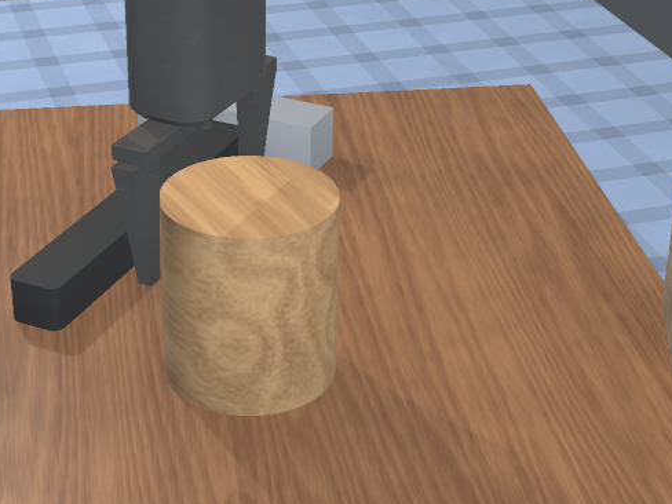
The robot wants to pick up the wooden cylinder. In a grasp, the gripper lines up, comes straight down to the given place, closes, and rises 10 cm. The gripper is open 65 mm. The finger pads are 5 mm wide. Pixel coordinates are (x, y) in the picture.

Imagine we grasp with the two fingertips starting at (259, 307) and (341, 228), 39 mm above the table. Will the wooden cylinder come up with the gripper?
No
